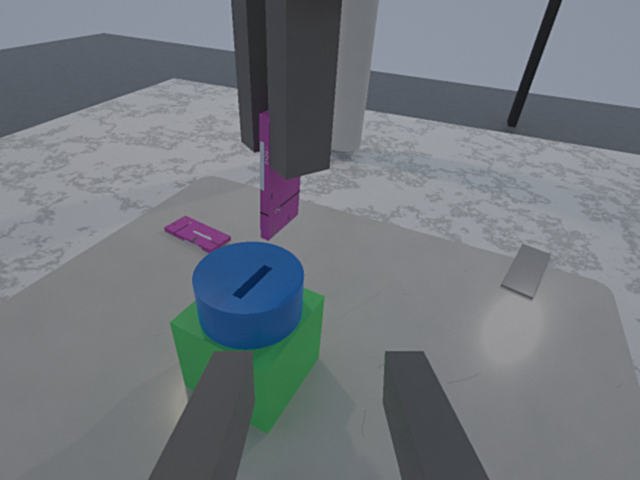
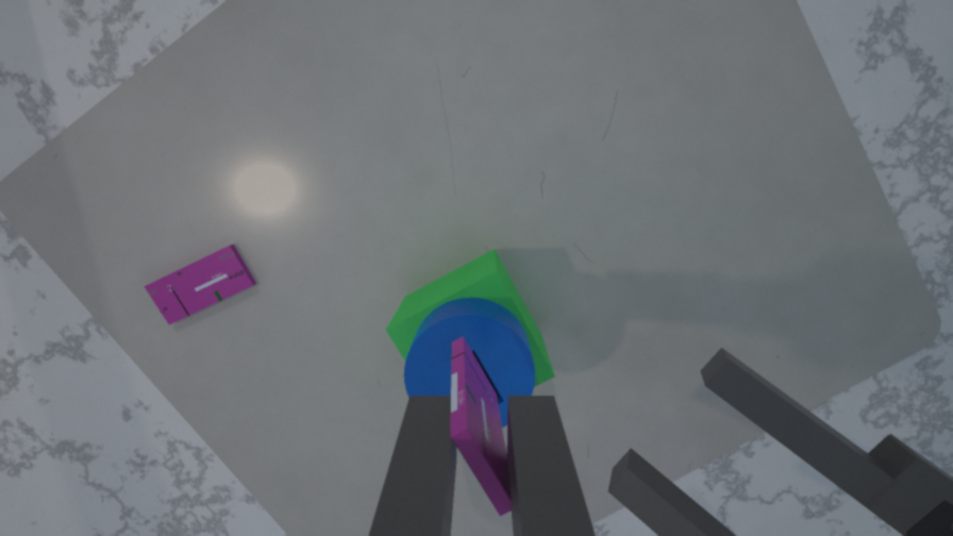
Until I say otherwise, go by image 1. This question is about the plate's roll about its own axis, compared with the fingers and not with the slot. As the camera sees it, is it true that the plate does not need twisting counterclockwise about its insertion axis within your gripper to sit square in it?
Yes
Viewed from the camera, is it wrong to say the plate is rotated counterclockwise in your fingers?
No
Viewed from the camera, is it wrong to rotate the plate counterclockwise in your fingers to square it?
Yes
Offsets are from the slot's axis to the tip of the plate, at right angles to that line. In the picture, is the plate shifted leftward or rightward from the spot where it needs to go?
It's shifted rightward.
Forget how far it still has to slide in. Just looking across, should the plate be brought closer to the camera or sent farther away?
closer
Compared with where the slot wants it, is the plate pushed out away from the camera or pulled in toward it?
Pushed out
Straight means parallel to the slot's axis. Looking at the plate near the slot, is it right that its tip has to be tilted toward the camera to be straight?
Yes
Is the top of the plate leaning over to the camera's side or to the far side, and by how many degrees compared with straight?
To the camera's side, 3.4 degrees.
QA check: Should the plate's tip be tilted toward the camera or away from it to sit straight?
The tip should be tilted 3.4° toward the camera.
